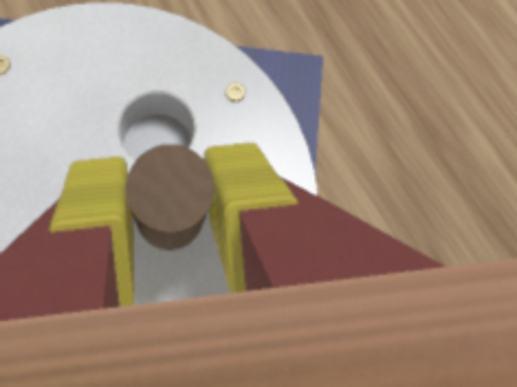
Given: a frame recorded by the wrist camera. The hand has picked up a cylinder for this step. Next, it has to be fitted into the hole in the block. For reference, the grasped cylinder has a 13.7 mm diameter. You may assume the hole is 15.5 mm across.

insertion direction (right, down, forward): [-0.05, 0.34, 0.94]
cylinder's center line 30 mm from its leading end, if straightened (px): [168, 179]
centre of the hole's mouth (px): [157, 127]
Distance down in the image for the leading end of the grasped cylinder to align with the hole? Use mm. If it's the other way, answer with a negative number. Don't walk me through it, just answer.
-18.4
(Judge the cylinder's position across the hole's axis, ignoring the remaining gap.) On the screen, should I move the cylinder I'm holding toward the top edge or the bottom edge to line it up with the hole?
top
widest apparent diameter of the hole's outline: 75 px
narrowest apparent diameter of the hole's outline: 71 px
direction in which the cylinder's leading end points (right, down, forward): [-0.06, 0.26, 0.96]
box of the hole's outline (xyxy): [119, 92, 194, 163]
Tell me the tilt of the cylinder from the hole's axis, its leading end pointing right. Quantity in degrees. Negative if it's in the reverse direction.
0
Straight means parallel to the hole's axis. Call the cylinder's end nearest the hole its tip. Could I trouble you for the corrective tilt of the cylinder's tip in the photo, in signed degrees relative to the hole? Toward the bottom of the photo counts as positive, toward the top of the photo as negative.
+5°
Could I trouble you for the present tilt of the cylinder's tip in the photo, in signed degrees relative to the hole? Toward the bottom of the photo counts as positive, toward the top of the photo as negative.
-5°
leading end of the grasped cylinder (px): [169, 215]
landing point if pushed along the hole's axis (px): [169, 216]
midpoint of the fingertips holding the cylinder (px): [168, 192]
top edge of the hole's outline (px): [157, 92]
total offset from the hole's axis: 18.6 mm
